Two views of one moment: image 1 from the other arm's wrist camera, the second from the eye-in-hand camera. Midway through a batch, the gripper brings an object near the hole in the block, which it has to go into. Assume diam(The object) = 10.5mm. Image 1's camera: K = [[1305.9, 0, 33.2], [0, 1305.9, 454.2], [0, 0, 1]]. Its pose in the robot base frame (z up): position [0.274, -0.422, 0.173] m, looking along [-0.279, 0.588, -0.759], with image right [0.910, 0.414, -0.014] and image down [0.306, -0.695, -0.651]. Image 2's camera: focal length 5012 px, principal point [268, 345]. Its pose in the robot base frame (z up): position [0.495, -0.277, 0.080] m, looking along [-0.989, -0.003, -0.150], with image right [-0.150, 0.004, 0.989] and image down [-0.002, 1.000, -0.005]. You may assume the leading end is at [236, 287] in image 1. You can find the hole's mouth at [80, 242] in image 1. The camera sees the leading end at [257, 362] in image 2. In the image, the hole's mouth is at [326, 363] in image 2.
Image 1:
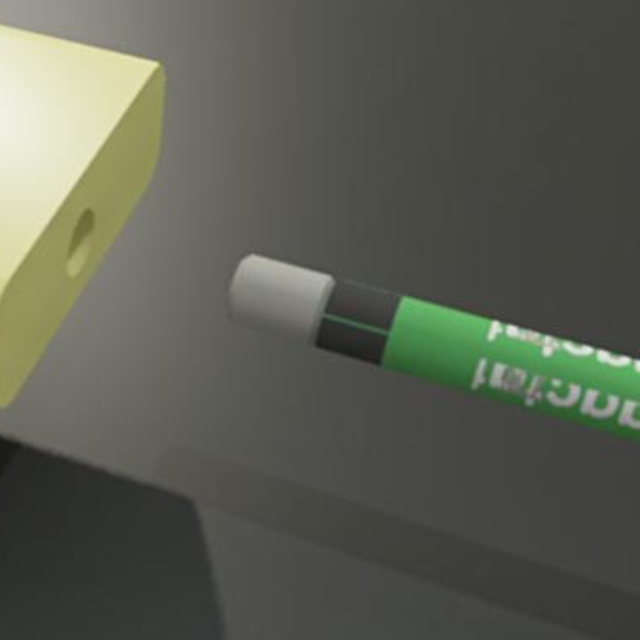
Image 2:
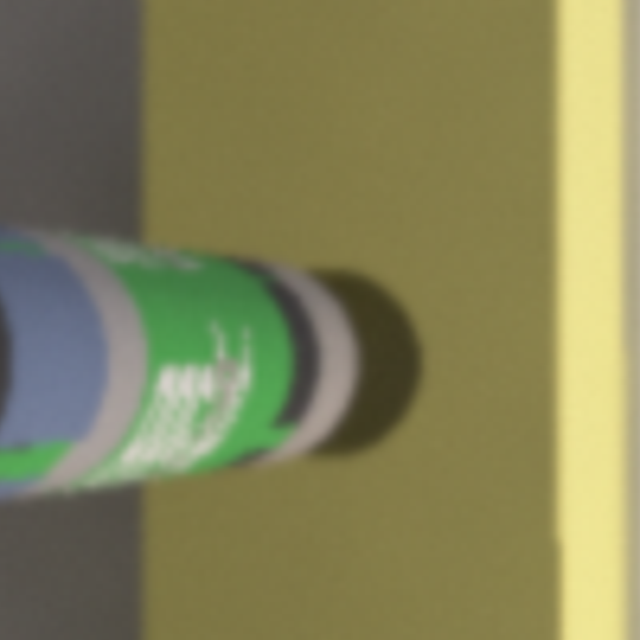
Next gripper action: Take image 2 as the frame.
It's lined up and straight, so slide it straight in.
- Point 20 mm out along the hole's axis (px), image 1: [203, 277]
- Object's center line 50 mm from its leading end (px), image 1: [579, 385]
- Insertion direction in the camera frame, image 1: [-0.91, -0.31, 0.28]
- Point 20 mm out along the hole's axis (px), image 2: [274, 363]
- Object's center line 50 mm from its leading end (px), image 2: [76, 362]
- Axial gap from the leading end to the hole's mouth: 25 mm
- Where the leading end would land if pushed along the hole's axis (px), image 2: [325, 361]
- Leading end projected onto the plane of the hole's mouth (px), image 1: [80, 243]
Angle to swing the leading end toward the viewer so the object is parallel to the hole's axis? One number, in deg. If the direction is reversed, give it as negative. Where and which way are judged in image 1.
+0.1
